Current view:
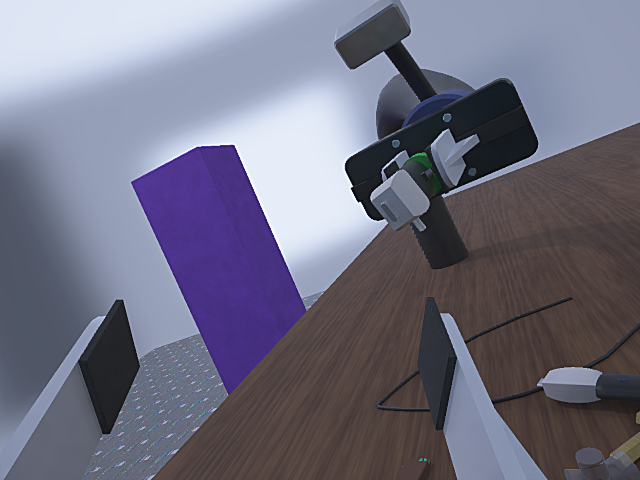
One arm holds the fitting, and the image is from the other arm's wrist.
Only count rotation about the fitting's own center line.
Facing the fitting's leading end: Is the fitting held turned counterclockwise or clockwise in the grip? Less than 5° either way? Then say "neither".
Counterclockwise
